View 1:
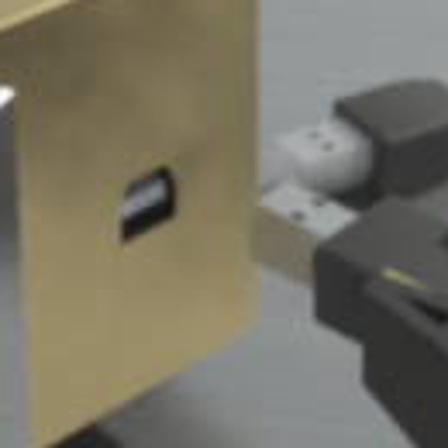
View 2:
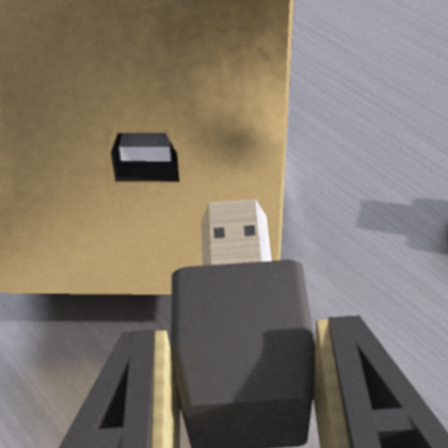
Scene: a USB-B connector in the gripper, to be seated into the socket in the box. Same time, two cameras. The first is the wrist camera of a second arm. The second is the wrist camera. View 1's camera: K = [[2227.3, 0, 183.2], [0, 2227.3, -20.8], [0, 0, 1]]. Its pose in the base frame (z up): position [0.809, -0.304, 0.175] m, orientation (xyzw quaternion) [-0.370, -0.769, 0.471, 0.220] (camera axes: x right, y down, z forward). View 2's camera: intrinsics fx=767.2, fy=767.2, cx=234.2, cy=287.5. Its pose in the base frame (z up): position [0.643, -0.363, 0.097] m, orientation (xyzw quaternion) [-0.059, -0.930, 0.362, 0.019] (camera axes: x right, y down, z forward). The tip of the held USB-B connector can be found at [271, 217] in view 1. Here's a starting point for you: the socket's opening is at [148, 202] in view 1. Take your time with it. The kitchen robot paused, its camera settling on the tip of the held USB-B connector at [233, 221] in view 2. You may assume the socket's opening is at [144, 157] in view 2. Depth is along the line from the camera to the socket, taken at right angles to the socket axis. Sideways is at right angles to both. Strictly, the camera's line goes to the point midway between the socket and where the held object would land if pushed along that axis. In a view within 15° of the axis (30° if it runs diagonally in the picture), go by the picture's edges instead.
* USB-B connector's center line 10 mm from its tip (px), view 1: [337, 250]
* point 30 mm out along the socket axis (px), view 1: [338, 314]
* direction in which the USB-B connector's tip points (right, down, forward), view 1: [-0.73, -0.31, 0.61]
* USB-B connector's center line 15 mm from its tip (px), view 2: [240, 313]
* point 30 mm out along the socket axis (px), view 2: [115, 341]
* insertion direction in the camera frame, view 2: [0.02, -0.74, 0.68]
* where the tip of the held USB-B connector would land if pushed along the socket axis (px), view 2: [235, 178]
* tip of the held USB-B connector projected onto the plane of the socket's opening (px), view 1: [221, 188]
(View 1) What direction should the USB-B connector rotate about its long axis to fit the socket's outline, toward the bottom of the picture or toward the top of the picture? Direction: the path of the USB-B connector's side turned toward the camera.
up
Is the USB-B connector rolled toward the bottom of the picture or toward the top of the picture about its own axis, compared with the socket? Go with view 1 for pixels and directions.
down
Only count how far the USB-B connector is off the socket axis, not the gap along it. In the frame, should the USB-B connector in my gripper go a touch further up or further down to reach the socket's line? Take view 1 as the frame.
down
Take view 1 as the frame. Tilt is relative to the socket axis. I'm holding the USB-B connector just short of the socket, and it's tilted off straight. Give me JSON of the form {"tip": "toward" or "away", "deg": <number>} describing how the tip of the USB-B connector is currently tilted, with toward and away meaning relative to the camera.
{"tip": "toward", "deg": 3}
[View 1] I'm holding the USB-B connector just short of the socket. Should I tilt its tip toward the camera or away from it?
Away from the camera.
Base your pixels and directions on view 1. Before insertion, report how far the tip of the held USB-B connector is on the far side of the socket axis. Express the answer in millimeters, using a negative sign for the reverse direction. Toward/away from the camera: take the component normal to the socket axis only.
10.7
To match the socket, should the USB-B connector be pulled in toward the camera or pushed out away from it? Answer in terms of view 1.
Pulled in
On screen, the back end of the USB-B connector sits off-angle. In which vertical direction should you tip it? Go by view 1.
Down
